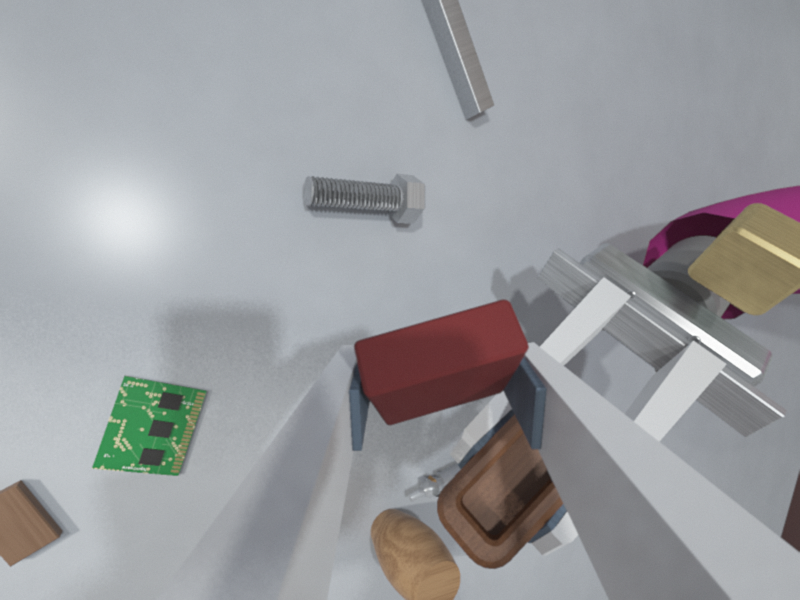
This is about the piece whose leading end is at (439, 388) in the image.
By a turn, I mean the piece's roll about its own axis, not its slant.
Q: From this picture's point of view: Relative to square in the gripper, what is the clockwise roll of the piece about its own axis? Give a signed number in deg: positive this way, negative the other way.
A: -15

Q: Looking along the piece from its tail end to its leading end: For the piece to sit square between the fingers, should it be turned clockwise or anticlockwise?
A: Clockwise

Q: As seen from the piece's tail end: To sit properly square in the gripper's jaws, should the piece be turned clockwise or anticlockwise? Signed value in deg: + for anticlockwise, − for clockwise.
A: -15

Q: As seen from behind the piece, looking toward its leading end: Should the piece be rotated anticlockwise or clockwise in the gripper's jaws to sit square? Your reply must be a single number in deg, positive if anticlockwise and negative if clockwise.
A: -15
